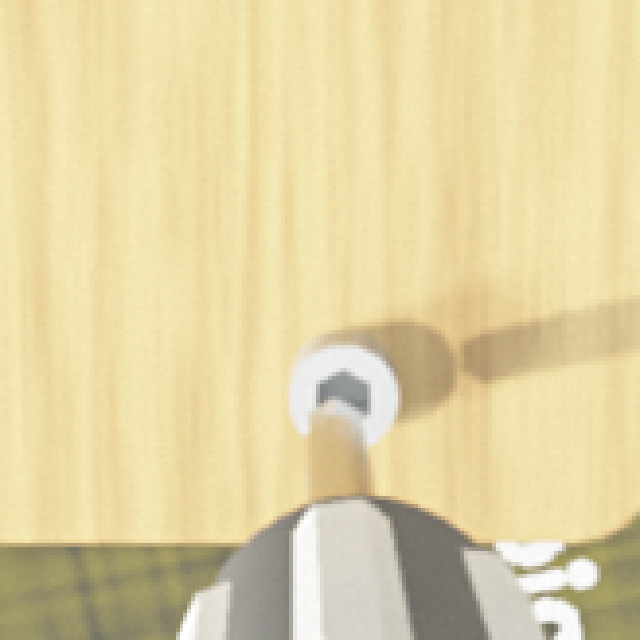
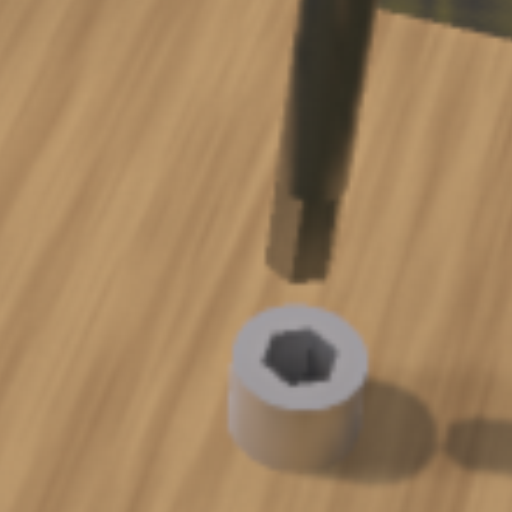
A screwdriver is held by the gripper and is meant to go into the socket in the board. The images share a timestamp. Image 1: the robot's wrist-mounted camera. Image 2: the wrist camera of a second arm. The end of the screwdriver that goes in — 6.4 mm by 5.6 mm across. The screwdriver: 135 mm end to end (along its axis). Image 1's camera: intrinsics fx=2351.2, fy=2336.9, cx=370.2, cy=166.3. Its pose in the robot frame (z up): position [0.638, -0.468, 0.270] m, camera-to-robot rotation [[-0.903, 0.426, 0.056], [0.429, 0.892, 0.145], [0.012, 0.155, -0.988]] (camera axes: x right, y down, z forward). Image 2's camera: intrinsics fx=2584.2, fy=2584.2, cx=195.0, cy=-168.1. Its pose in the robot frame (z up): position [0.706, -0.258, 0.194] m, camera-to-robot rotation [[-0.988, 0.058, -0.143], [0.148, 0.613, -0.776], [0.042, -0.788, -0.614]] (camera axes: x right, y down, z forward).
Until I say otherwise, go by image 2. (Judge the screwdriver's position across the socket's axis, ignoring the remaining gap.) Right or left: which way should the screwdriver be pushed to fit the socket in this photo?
It should be pushed to the right.
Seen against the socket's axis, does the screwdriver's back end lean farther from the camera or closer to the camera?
Farther
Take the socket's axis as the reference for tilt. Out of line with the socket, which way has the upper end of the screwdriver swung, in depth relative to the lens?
Away from the lens
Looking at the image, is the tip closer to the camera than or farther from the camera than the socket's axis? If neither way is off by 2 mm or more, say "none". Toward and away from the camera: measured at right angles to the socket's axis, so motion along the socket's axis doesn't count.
none
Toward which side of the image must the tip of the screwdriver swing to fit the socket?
Right
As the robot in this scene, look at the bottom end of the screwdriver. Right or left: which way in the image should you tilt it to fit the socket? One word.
right
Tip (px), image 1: (334, 426)
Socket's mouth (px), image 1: (343, 399)
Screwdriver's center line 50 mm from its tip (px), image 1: (346, 538)
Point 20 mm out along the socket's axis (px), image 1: (343, 448)
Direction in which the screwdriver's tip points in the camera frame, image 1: [-0.04, -0.08, 1.00]
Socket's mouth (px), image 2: (300, 356)
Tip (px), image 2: (299, 263)
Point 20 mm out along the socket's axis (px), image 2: (316, 200)
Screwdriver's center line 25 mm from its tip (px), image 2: (332, 39)
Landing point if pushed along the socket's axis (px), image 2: (290, 353)
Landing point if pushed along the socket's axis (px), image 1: (335, 398)
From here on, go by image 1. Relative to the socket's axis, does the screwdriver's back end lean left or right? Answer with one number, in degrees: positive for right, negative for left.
1
